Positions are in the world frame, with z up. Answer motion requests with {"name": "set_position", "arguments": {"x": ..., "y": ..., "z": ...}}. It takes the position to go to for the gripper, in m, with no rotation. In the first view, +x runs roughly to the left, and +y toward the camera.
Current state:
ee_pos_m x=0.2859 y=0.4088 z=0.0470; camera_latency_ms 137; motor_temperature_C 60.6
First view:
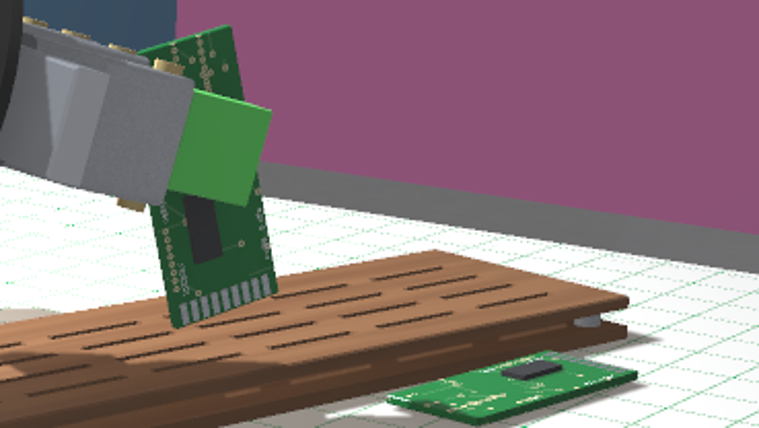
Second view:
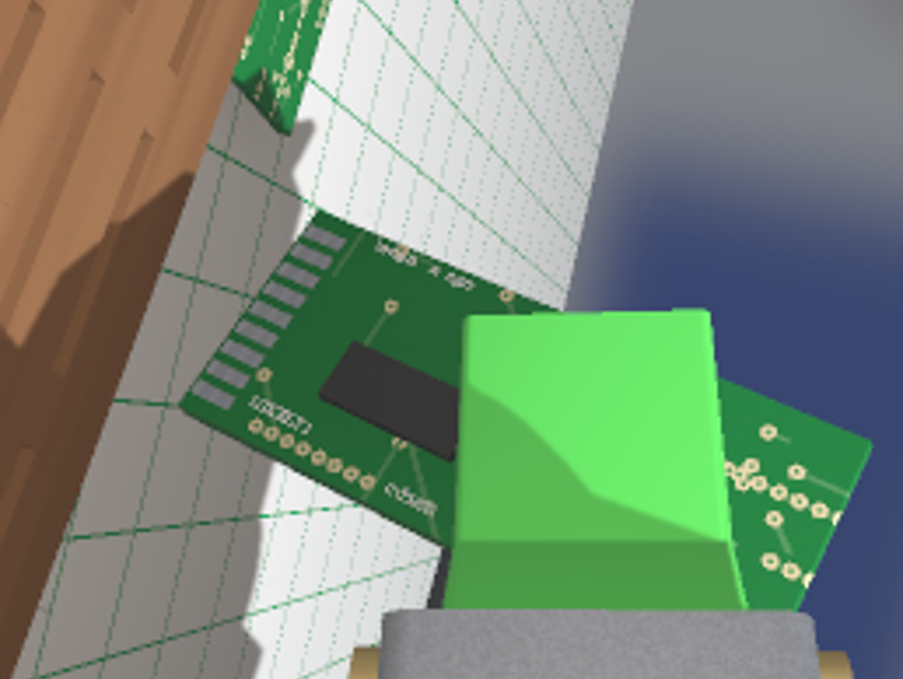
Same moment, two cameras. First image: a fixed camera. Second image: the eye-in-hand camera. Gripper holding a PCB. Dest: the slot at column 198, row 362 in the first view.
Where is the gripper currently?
x=0.2859 y=0.4088 z=0.0470
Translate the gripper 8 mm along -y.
{"name": "set_position", "arguments": {"x": 0.2859, "y": 0.4008, "z": 0.0470}}
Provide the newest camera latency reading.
137 ms
